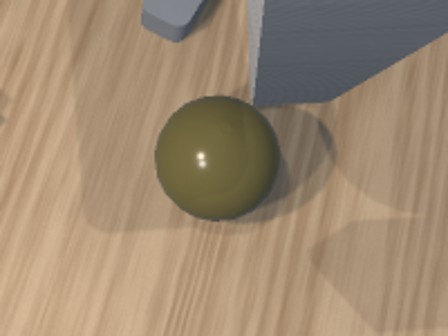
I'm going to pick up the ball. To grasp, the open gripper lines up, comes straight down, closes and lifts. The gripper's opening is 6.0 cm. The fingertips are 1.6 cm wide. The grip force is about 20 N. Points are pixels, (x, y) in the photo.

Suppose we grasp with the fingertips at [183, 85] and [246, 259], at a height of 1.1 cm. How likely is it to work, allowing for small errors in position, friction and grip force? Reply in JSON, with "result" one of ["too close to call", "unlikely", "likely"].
{"result": "likely"}
